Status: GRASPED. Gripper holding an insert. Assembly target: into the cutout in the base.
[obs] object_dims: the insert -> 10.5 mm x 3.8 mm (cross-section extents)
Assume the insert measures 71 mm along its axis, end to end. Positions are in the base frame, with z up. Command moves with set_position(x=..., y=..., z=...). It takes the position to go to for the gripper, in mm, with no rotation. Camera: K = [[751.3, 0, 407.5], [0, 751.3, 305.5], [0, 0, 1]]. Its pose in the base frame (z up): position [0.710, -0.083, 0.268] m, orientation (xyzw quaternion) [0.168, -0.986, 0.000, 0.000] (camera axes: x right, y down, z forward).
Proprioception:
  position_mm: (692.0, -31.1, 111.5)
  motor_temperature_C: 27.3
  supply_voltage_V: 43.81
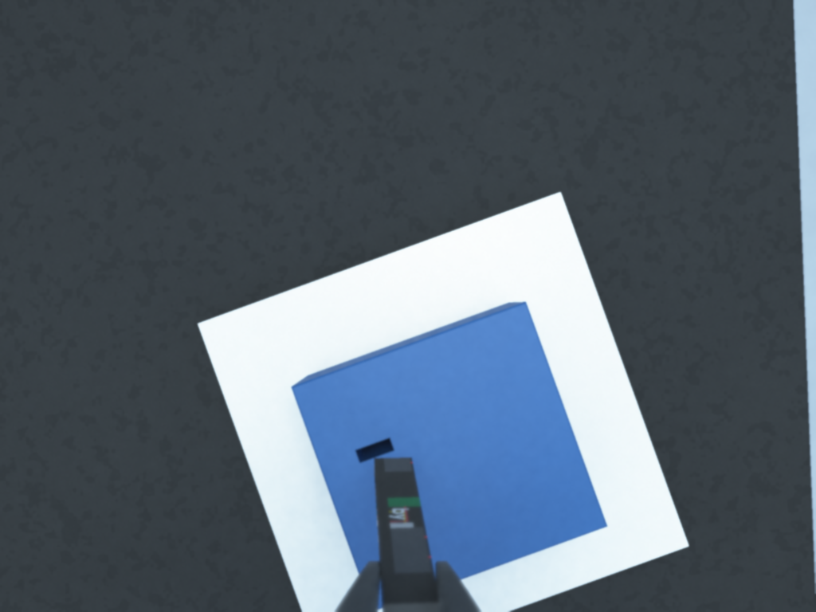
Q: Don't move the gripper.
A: set_position(x=692.0, y=-31.1, z=111.5)
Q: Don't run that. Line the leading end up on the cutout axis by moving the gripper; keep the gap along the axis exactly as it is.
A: set_position(x=697.8, y=-31.2, z=111.5)
